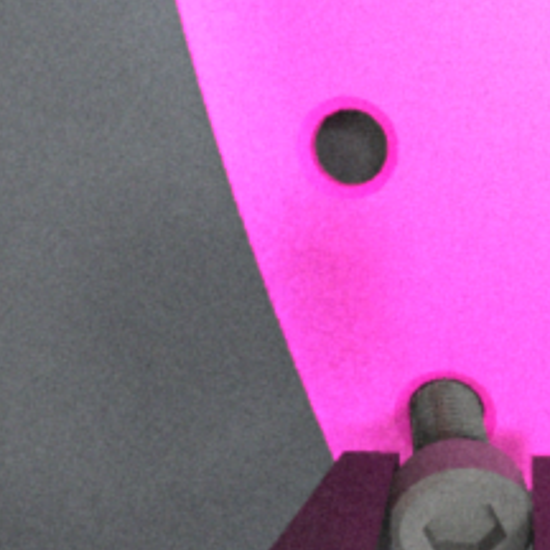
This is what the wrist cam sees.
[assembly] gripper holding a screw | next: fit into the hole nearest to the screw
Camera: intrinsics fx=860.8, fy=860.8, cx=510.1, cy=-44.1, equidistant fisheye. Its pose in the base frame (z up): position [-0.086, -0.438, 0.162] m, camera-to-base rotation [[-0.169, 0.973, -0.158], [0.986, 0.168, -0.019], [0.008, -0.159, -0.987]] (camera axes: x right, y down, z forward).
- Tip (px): [445, 410]
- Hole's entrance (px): [445, 417]
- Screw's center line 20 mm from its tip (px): [453, 466]
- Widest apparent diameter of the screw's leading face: 69 px
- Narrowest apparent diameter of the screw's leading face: 59 px
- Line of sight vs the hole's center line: 22°
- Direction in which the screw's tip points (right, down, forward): [-0.13, 0.09, 0.99]
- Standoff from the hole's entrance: 2 mm
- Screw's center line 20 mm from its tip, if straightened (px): [436, 458]
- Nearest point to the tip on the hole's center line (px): [444, 421]
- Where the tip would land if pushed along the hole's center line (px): [445, 406]
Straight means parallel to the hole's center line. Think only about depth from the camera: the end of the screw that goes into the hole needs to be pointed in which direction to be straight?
Away from the camera
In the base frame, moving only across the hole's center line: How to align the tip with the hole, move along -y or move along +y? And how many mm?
0 mm
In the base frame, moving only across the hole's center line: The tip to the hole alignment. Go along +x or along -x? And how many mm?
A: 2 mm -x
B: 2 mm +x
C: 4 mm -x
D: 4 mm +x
B
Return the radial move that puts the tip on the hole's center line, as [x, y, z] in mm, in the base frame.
[2.0, 0.2, 0.0]
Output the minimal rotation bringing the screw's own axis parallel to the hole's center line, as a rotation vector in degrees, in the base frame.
[8, -3, 0]
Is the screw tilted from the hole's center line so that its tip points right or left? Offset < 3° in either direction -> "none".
Left
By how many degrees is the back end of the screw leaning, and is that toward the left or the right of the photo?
8°, toward the right.
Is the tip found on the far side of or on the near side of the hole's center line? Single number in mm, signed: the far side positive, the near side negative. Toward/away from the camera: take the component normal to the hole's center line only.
-2
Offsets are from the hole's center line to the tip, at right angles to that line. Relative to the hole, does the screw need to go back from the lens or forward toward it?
Back from the lens, 2 mm.
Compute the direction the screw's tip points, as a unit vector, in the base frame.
[-0.05, -0.13, -0.99]
